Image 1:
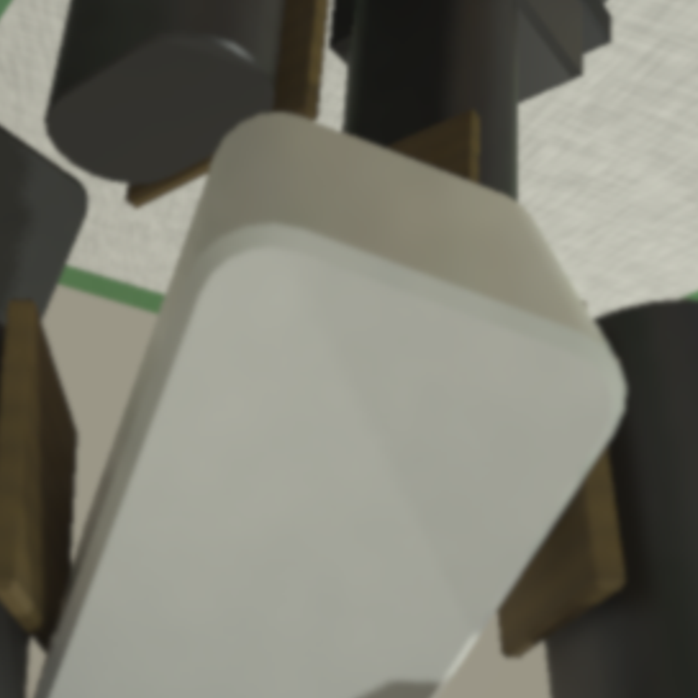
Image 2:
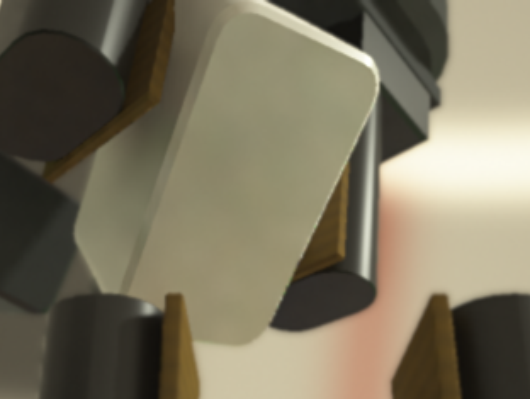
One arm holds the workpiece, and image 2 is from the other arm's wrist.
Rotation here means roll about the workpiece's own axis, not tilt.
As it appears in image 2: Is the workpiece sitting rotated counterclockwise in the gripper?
Yes
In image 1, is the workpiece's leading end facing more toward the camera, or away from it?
Away
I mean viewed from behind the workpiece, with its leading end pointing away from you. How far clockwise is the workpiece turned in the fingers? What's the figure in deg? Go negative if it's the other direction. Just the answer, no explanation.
19.7
